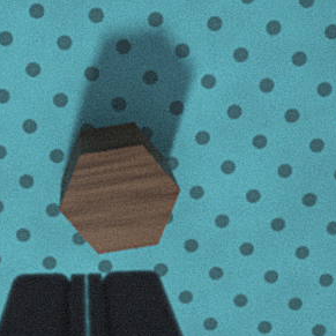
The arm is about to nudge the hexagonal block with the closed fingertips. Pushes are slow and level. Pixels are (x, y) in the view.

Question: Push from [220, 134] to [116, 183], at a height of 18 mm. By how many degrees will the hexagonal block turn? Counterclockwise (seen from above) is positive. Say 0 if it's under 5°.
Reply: 0
